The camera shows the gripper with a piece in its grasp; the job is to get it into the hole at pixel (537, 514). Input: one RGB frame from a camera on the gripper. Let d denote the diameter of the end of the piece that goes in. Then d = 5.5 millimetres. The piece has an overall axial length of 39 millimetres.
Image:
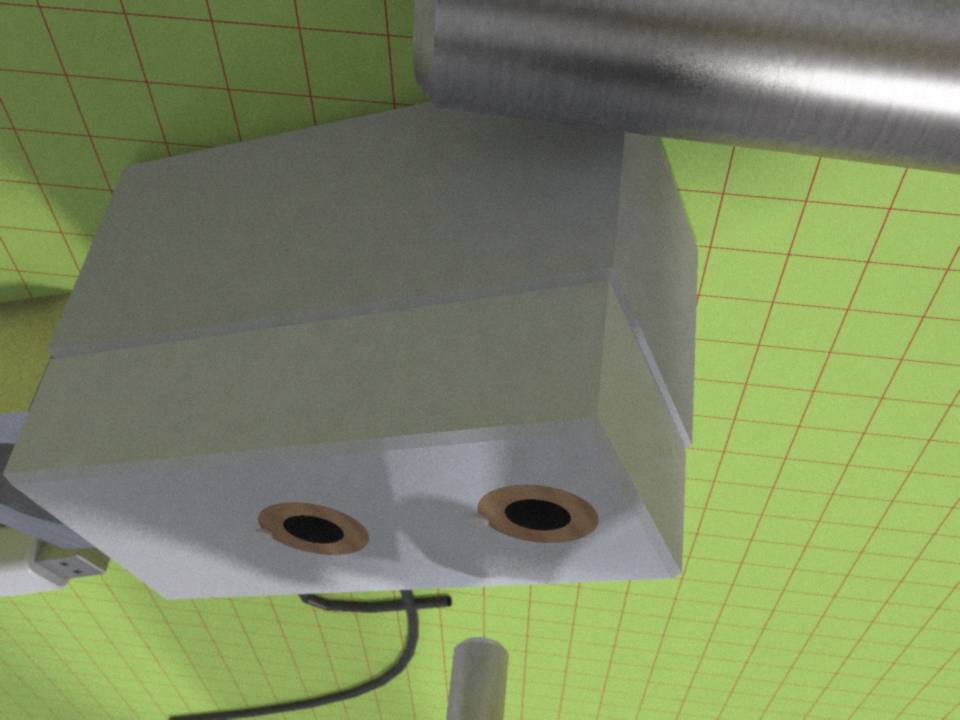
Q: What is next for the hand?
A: Tilt the piece's rear end 2 degrees left, pivoting on its tip. Shift the piece 3.7 mm right and 15.1 mm closer to the camera. Then guide it straight in.
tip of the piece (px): (482, 644)
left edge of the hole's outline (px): (504, 510)
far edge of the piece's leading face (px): (481, 650)
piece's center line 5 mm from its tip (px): (477, 693)
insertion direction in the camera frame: [0.13, -0.82, 0.56]
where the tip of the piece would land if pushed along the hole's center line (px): (491, 577)
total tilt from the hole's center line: 2 degrees
